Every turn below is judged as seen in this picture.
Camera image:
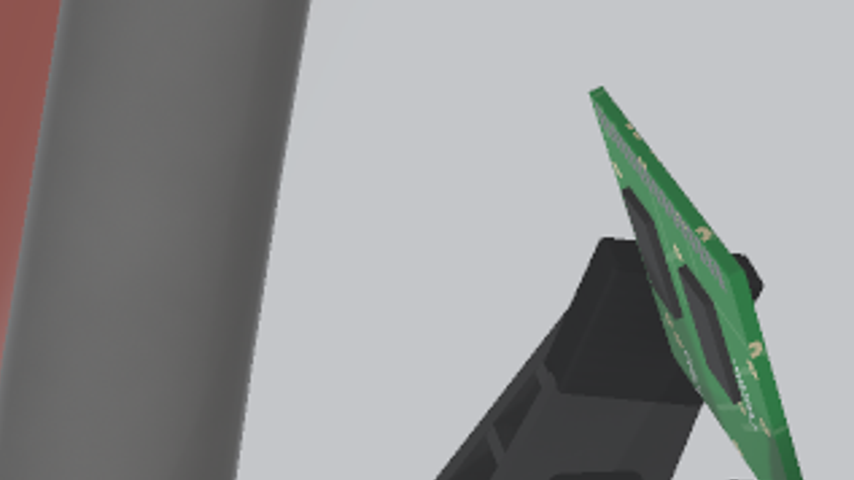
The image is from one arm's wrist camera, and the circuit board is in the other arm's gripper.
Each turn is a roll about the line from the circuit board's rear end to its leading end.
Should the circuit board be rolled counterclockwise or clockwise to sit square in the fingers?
clockwise

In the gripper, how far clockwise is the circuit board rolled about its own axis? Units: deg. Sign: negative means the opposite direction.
-5
